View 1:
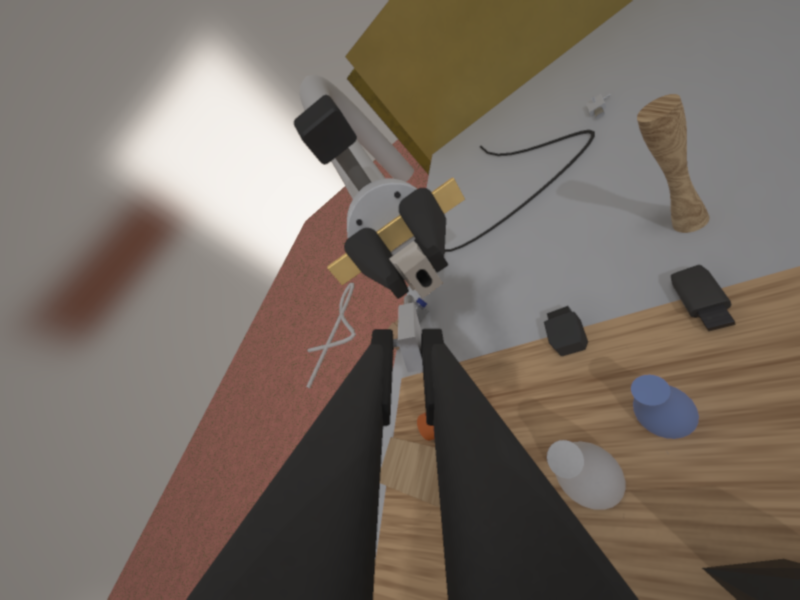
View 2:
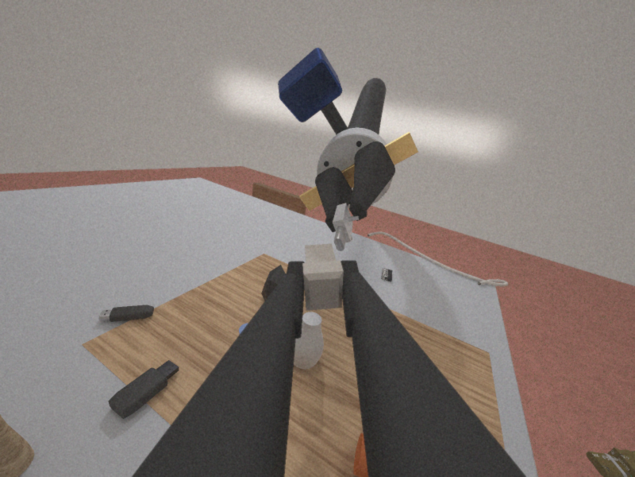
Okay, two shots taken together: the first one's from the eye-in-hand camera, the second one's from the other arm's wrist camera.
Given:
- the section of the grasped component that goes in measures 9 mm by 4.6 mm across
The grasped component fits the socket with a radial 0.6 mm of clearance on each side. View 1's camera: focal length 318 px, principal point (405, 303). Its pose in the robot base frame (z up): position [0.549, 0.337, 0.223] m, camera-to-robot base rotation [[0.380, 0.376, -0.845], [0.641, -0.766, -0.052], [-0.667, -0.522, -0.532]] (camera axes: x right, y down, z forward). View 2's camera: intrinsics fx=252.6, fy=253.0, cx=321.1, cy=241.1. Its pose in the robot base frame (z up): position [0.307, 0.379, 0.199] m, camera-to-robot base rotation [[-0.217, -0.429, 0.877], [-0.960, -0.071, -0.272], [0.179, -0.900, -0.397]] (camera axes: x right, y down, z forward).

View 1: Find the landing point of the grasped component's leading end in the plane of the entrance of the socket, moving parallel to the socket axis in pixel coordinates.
(403, 293)
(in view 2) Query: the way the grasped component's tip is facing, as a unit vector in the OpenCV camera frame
[-0.17, 0.54, -0.83]
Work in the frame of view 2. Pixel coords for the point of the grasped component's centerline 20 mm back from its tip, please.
(342, 227)
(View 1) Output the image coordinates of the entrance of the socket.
(424, 278)
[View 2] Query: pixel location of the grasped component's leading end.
(339, 244)
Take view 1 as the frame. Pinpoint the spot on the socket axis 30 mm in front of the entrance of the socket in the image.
(445, 302)
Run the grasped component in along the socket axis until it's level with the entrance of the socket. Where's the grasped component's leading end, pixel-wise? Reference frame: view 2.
(342, 257)
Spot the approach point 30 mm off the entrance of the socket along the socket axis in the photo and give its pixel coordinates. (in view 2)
(314, 230)
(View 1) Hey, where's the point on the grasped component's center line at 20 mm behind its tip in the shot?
(410, 327)
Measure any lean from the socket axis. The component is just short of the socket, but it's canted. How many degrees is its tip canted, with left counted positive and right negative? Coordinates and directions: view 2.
+15°
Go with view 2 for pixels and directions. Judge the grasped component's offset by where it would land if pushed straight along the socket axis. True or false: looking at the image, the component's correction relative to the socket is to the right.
False
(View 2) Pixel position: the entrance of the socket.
(318, 258)
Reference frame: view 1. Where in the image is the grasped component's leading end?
(409, 302)
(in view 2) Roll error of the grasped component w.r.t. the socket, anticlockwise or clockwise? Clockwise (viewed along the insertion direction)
Clockwise
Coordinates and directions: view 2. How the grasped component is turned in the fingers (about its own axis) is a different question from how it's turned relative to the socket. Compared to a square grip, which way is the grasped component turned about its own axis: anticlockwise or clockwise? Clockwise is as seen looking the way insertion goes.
Anticlockwise
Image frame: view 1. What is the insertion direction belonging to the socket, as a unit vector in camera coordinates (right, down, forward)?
[-0.24, -0.39, 0.89]
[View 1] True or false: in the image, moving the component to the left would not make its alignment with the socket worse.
False
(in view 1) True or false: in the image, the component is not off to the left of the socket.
False
